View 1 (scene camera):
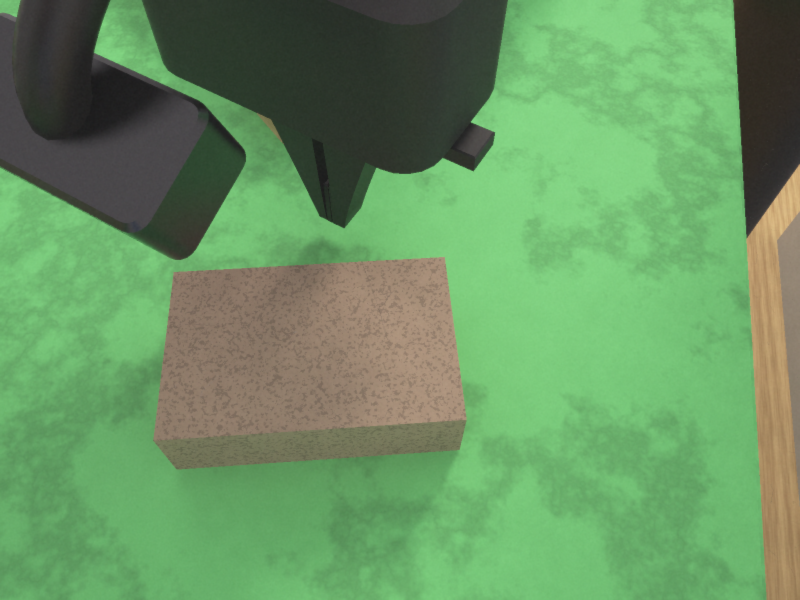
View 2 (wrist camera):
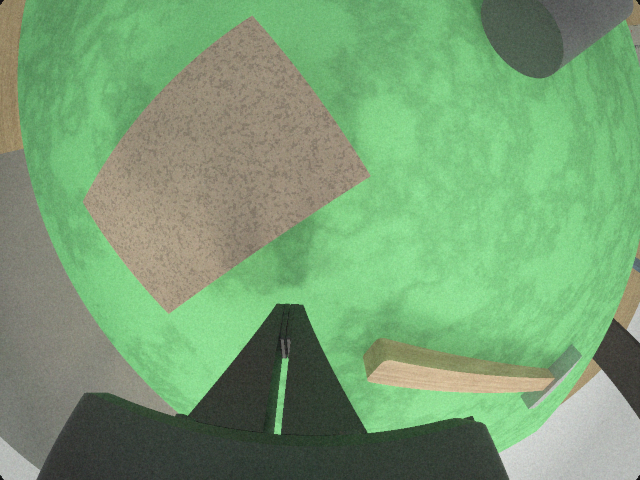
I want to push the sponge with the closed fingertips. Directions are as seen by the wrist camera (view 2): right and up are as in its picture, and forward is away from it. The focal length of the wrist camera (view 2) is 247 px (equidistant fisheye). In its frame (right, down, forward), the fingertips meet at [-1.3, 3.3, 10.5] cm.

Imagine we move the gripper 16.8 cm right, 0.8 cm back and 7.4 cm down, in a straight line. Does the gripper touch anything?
No.
